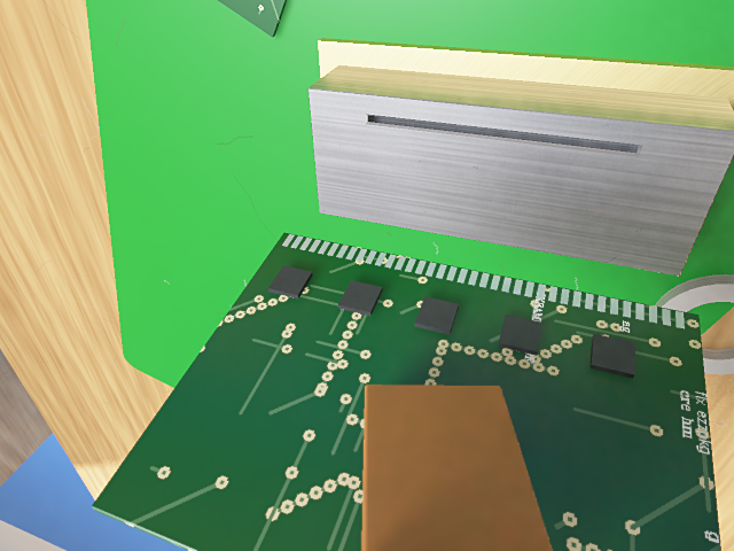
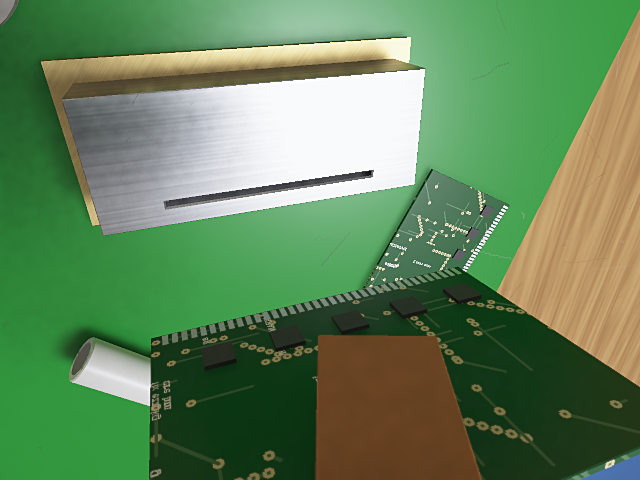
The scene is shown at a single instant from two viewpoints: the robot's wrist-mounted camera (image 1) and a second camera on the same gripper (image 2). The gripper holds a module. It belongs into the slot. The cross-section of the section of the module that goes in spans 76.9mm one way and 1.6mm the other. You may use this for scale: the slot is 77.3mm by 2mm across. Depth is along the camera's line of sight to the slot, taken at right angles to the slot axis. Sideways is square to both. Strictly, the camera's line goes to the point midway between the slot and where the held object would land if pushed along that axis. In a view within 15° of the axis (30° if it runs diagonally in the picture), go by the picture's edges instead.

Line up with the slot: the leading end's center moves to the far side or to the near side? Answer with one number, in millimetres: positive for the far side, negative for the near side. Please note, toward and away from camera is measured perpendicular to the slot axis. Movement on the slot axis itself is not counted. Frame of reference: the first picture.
1.9
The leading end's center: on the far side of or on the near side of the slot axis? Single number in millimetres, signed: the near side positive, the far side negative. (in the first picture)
1.9
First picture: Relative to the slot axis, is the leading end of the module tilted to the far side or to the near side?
near side
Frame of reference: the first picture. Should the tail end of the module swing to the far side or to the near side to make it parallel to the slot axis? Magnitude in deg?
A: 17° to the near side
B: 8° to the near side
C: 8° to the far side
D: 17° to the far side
B
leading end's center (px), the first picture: [467, 271]
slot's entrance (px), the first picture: [492, 133]
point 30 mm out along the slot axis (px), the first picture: [472, 180]
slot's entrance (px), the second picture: [275, 188]
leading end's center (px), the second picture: [319, 301]
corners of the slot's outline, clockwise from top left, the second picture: [169, 201], [369, 171], [368, 176], [170, 207]
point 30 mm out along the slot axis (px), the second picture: [299, 224]
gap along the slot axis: 67.5 mm
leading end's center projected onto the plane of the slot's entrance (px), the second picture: [259, 192]
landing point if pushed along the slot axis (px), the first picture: [514, 133]
